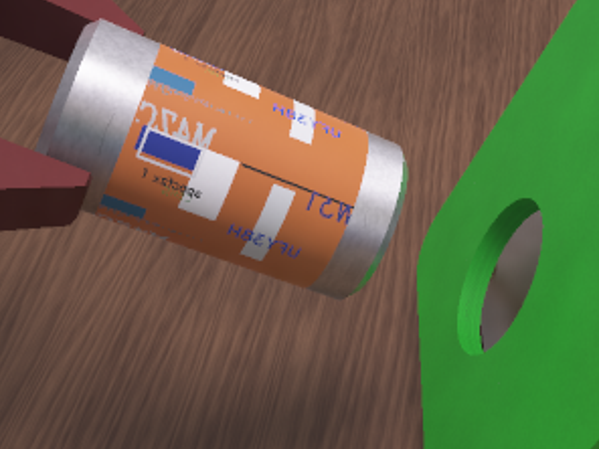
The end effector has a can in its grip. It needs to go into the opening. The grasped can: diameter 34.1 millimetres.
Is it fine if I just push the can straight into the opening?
Yes. It's lined up and straight, so guide it straight in.
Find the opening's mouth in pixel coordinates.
(497, 275)
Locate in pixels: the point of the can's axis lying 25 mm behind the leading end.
(259, 180)
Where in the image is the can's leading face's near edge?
(393, 232)
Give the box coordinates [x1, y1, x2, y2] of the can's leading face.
[343, 156, 407, 293]
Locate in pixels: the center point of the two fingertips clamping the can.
(112, 125)
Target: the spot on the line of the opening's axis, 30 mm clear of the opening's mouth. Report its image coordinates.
(373, 226)
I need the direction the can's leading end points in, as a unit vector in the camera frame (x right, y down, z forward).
[0.86, 0.33, 0.38]
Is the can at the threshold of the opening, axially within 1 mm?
No
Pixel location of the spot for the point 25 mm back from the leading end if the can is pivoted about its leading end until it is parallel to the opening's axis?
(259, 179)
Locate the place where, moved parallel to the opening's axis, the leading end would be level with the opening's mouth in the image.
(499, 274)
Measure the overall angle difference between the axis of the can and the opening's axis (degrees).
1
